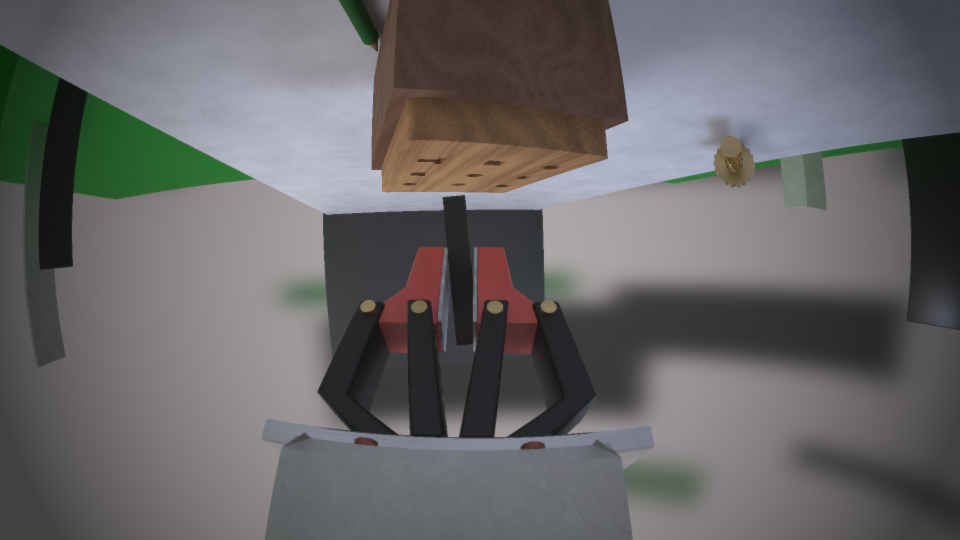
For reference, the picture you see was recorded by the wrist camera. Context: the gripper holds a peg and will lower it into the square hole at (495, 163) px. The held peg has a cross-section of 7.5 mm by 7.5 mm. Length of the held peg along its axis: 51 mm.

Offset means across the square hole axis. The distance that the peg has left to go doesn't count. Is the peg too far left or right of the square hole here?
left
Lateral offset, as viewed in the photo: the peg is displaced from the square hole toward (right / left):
Left
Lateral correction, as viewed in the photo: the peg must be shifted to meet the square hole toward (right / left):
Right
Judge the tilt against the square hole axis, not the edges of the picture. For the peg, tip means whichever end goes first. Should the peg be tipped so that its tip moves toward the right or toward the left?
Its tip should move toward the right.
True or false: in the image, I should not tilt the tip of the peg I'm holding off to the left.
True
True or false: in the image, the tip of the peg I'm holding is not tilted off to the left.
False
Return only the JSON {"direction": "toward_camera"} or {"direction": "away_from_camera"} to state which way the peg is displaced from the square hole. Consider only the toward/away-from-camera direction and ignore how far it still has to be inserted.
{"direction": "toward_camera"}
